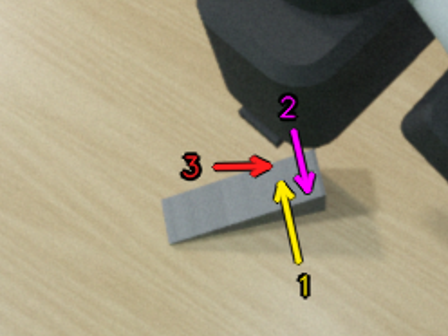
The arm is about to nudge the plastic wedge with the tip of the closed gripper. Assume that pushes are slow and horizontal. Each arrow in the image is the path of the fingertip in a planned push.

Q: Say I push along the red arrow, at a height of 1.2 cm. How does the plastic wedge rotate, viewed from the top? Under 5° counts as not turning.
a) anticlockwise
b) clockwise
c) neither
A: c
